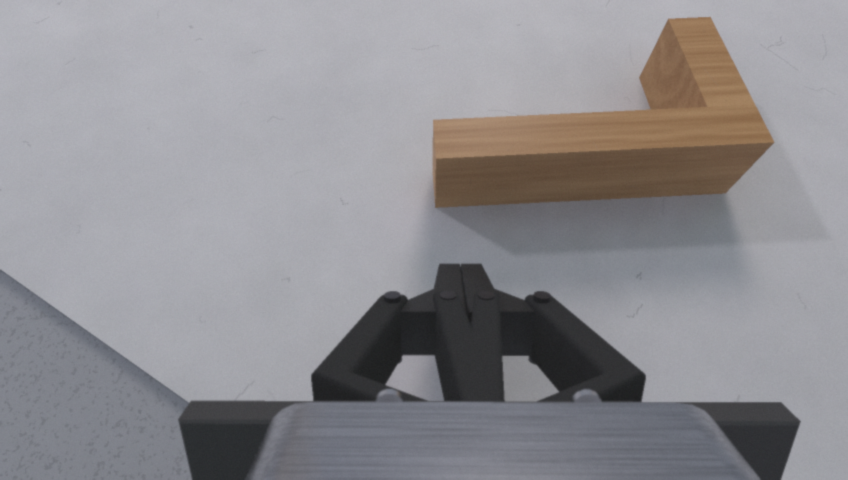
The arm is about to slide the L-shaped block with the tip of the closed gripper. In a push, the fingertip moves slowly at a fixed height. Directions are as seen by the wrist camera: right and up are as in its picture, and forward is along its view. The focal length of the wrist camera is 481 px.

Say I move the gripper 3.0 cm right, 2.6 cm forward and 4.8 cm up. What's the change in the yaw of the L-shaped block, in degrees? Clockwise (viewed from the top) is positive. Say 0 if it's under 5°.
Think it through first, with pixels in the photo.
The push goes from [459, 282] to [532, 152].
In the photo, it goes mostly up.
The center of mass is at [619, 137].
The push's line passes left of the center of mass.
Pushing up, left of the center of mass, turns it clockwise.
Answer: 15

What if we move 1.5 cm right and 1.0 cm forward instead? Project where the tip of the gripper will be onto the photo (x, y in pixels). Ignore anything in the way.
[500, 280]

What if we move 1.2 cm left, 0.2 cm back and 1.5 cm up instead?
[422, 237]
